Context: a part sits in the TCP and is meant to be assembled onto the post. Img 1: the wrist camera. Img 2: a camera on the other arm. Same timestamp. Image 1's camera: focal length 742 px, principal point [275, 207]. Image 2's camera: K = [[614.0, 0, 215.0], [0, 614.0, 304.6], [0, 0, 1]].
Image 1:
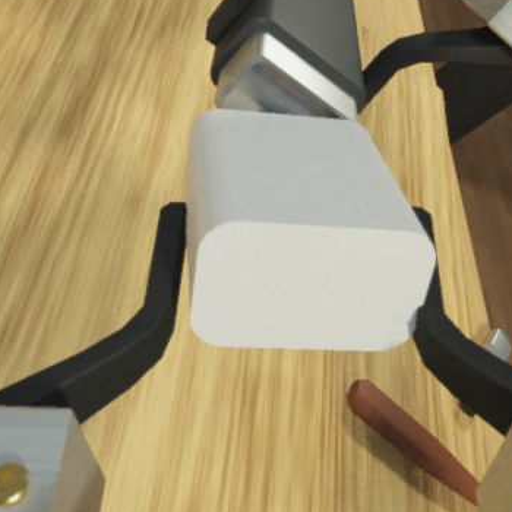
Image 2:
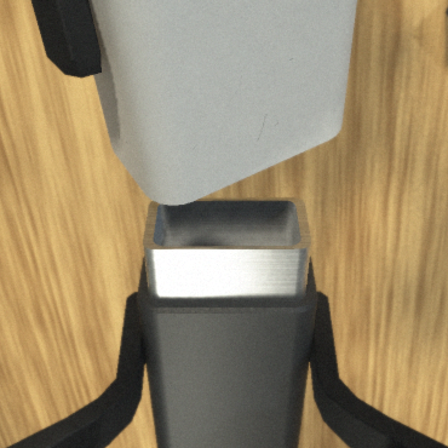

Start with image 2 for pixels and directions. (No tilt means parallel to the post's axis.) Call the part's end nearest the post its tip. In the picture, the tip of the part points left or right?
right
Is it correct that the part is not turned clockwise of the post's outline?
Yes
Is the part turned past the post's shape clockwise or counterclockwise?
counterclockwise
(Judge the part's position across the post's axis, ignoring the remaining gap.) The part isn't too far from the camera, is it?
Yes, it is.
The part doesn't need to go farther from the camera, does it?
No, it doesn't.
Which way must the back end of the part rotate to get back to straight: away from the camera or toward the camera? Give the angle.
Away from the camera, 11.5°
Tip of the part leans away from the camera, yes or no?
Yes
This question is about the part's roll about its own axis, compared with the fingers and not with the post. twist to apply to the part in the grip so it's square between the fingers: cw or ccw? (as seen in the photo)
ccw
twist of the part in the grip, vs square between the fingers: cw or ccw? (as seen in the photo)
cw
